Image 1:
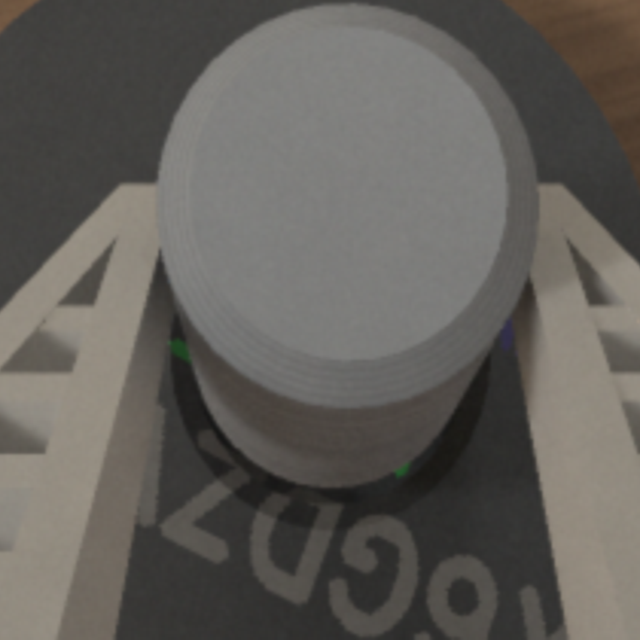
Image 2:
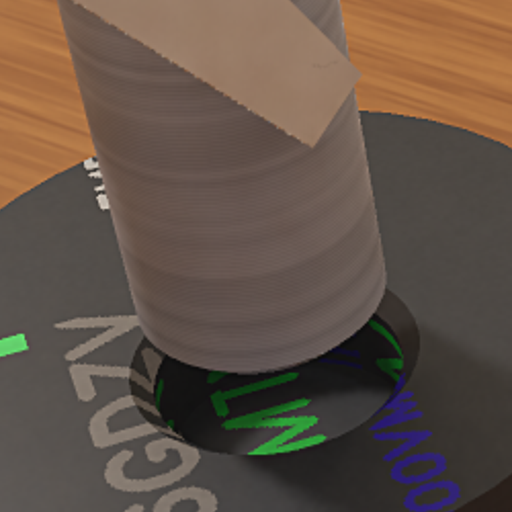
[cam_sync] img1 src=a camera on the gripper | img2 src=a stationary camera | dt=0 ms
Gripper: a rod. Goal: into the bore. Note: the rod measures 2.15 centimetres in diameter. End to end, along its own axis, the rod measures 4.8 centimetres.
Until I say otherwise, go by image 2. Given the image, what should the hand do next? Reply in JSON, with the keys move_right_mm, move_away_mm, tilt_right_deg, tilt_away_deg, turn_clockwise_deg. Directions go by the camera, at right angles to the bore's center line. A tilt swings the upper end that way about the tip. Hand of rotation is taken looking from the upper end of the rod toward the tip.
{"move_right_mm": -0.1, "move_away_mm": -0.1, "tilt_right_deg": 0, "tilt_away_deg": 1, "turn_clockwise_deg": 0}
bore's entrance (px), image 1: [330, 343]
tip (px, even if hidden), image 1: [331, 330]
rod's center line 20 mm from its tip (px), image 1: [337, 280]
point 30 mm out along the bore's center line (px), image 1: [333, 270]
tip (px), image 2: [265, 307]
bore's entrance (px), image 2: [275, 357]
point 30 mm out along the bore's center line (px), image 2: [212, 76]
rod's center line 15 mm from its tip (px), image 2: [236, 169]
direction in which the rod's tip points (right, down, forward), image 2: [0.02, 0.74, 0.67]
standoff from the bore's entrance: 5.7 mm
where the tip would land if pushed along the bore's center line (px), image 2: [276, 356]
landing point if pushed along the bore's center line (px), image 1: [330, 342]
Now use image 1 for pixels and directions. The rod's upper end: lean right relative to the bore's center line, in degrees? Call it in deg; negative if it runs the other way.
1
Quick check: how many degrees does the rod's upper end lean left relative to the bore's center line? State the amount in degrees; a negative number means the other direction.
-1
